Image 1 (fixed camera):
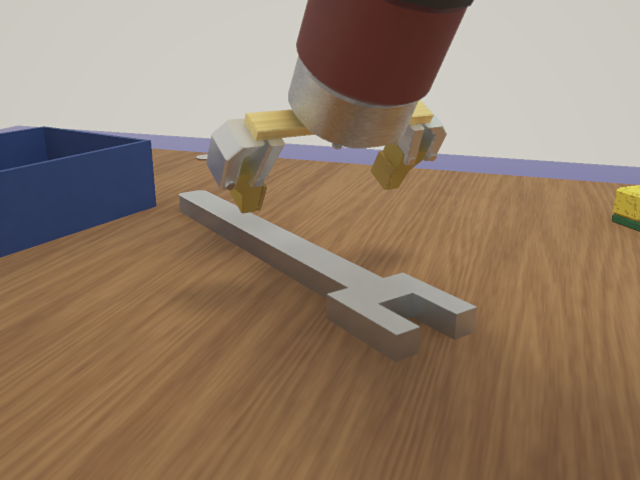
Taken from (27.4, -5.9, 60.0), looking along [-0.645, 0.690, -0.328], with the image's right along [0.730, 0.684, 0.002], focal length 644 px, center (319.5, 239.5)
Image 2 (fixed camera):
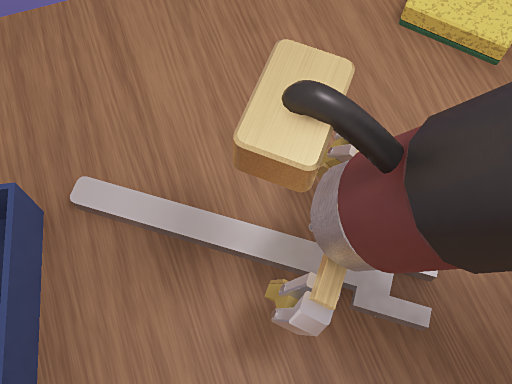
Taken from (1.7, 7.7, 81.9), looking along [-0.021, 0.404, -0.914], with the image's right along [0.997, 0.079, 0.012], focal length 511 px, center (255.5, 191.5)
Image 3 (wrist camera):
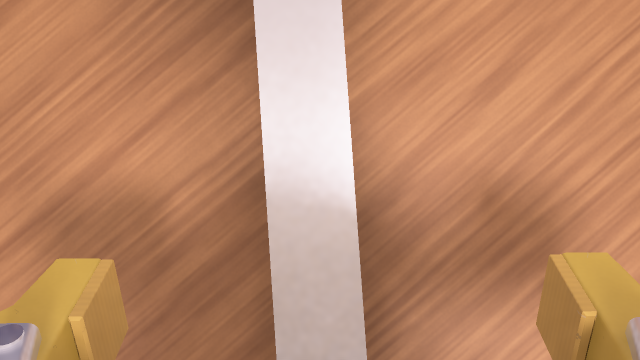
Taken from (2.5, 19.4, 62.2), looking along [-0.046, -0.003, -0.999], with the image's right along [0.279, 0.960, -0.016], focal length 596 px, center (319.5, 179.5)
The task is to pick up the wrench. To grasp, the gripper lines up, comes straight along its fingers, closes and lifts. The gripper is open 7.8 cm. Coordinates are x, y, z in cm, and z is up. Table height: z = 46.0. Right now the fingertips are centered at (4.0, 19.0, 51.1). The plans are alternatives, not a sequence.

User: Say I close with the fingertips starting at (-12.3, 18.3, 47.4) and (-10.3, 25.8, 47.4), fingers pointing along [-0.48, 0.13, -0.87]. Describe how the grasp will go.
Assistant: It swings in the fingers, since they grip too far from its center of mass.

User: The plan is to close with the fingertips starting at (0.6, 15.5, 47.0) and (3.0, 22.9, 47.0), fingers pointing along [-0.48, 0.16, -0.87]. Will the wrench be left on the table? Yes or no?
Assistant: No

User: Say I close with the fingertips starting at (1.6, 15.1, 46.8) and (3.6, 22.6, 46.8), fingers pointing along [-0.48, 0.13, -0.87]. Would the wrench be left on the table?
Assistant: No.

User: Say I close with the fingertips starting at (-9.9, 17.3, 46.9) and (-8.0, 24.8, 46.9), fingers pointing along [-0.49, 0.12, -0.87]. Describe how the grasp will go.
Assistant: It swings in the fingers, since they grip too far from its center of mass.

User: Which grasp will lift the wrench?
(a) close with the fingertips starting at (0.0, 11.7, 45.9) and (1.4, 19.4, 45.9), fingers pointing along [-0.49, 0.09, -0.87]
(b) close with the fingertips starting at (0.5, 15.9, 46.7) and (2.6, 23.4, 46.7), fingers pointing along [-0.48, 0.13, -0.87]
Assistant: (b)

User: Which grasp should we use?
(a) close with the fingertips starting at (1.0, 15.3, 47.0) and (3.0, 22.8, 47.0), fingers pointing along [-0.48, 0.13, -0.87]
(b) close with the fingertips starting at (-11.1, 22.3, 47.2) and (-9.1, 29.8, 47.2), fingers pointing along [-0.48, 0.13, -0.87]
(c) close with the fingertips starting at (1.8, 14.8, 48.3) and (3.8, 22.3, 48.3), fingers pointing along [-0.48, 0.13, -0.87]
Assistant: (a)

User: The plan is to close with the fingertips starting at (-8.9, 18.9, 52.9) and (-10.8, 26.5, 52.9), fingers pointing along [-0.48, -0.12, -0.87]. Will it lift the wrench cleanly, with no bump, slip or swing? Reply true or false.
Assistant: false

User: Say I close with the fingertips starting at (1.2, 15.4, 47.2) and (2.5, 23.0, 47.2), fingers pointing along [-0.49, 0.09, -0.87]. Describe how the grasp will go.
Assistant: It's held firmly, and lifts cleanly.
